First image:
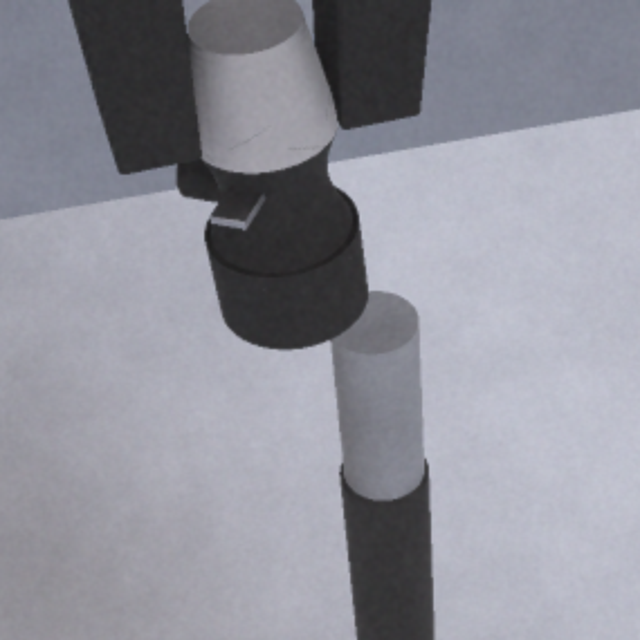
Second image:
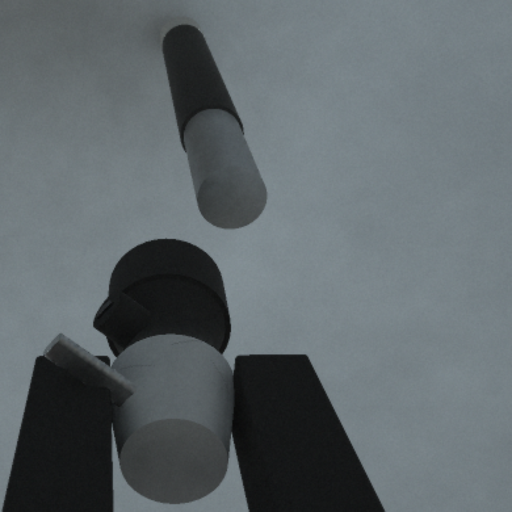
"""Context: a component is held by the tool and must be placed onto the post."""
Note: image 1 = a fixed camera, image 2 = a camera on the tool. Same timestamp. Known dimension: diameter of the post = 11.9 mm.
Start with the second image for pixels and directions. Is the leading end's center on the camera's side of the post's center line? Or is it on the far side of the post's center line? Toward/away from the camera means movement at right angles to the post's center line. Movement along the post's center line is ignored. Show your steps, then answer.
The second image: leading end at (166,289), post at (232,198)
The first image: leading end at (294,300), post at (373,322)
Let g be the gap along the axis, d the offset away from the second image's camera, and s the offset to the right in the second image
s ≈ -13.3 mm
In the second image it looks 10.5 mm out along the axis: 0.45 g + 0.89 d + 0.1 s = 10.5
In the first image it looks 3.2 mm out along the axis: 0.72 g - 0.62 d + 0.32 s = 3.2
Solving: g = 15.2 mm, d = 5.6 mm
=> far side
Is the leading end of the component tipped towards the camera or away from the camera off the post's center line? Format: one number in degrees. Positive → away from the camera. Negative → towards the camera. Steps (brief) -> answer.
If it were straight, the component would be seen about 33° from end-on
It's seen about 30° from end-on
Its back end leans 33 - 30 = 3° towards the camera, so its leading end points away from the camera
=> 3
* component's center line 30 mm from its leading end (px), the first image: (256,83)
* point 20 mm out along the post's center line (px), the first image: (365,202)
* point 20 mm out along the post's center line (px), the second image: (250,257)
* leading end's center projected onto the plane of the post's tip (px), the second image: (161,241)
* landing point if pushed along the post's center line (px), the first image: (305,388)
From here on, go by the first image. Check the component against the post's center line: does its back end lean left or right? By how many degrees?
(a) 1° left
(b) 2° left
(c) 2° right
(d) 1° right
b
